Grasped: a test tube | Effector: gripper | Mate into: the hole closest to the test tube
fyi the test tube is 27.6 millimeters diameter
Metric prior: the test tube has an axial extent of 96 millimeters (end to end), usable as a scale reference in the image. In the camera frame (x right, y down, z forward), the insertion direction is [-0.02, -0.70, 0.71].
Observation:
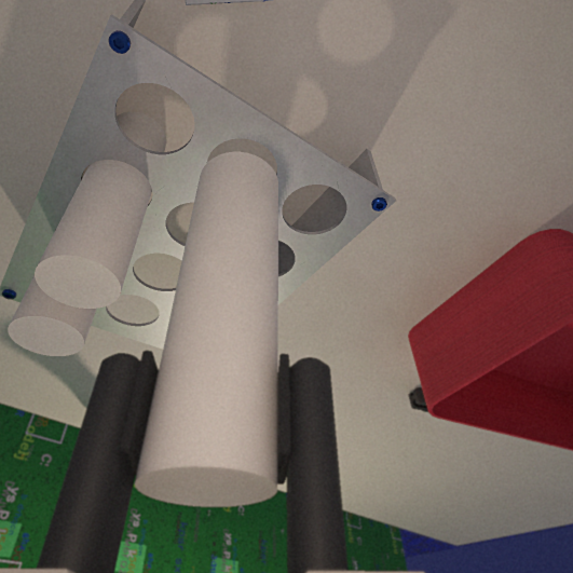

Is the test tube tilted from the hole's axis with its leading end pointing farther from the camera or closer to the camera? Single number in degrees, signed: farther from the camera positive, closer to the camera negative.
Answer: -2
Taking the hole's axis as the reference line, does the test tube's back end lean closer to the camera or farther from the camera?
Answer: farther
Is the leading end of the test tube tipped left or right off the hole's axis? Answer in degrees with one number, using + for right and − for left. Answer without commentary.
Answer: +1
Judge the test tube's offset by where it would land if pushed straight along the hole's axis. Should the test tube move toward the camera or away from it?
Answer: away
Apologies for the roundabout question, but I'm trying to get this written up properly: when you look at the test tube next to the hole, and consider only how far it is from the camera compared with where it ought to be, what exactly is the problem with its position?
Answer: It's too close to the camera
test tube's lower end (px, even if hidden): [239, 183]
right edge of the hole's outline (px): [277, 173]
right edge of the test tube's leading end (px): [274, 186]
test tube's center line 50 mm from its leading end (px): [227, 298]
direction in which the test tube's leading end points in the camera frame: [0.00, -0.72, 0.69]
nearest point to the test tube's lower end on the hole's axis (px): [239, 210]
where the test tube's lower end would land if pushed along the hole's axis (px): [242, 143]
